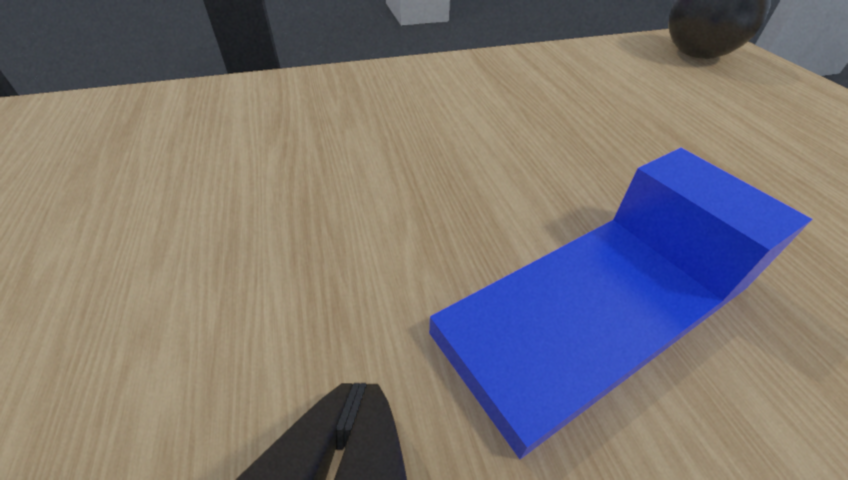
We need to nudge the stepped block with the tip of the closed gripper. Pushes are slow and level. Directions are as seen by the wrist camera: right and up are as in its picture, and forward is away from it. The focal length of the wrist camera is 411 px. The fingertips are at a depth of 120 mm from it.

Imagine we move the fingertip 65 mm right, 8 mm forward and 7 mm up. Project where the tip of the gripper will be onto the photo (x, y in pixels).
(571, 357)

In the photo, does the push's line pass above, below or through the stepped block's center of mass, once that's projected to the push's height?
Below it

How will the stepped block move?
It slides, and turns counterclockwise by about 10° (seen from above).
